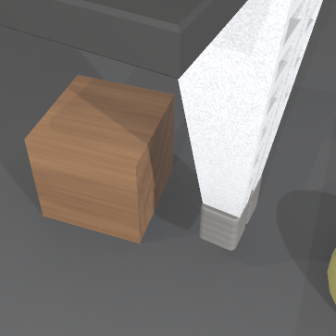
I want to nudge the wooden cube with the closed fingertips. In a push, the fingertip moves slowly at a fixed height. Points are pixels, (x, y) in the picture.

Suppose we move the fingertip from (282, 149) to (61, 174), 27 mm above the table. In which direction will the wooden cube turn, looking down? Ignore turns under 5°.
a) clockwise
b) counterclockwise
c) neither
a
